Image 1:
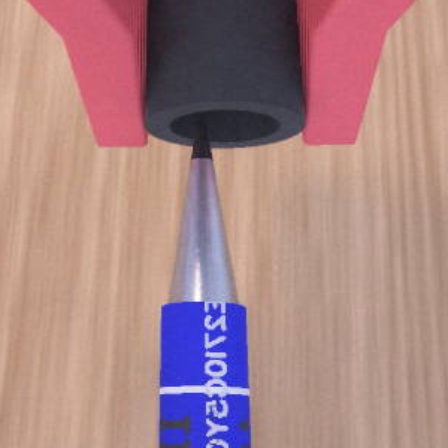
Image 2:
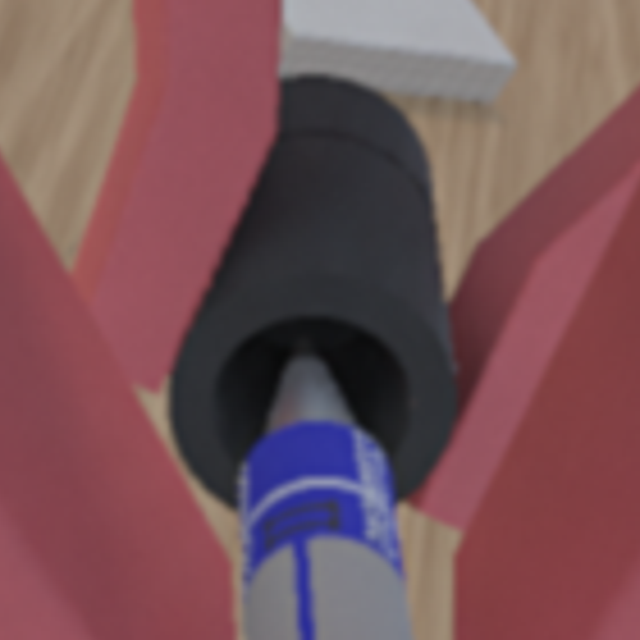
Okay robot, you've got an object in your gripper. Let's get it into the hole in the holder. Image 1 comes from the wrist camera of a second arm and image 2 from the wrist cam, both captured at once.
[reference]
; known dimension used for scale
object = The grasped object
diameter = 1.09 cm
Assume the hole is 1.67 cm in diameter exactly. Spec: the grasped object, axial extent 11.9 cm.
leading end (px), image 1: [201, 118]
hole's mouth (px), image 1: [224, 127]
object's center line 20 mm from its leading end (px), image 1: [202, 261]
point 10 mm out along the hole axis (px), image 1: [226, 194]
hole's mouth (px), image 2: [311, 407]
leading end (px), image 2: [303, 344]
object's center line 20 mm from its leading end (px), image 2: [312, 453]
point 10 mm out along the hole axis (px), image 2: [312, 467]
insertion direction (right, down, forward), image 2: [0.04, -0.61, 0.80]
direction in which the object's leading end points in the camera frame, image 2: [0.01, -0.56, 0.83]
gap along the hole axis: 0 mm
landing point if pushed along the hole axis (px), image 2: [303, 342]
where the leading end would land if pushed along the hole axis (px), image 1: [201, 117]
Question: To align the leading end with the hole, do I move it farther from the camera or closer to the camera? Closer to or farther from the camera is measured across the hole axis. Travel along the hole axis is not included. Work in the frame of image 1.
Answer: farther
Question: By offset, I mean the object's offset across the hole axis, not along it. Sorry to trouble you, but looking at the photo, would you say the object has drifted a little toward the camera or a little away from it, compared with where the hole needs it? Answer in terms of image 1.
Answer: toward
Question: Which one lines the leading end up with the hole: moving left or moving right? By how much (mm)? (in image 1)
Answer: 3 mm right
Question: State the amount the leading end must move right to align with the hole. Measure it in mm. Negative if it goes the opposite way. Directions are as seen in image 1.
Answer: 3
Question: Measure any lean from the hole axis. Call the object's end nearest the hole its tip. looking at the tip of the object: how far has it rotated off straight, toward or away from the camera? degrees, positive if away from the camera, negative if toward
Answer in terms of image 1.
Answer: +4°
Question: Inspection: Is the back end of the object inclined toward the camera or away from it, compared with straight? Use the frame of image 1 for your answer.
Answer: The back end is inclined 4° toward the camera.
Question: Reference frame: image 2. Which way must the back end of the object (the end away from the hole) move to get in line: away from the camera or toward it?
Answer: Away from the camera
